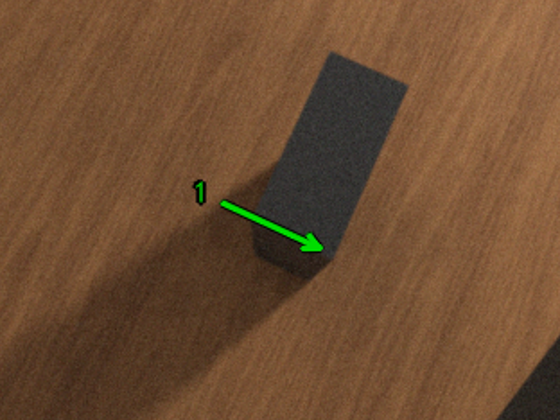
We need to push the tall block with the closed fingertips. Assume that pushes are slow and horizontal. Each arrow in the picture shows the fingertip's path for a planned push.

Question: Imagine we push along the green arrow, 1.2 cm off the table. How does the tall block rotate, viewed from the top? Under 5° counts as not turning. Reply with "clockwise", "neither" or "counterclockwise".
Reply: counterclockwise

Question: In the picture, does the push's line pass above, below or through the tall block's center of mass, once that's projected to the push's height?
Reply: Below it

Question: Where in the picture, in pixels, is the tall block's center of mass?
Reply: (317, 186)

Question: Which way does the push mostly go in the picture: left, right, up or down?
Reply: right

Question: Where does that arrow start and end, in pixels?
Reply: From (223, 203) to (319, 248)
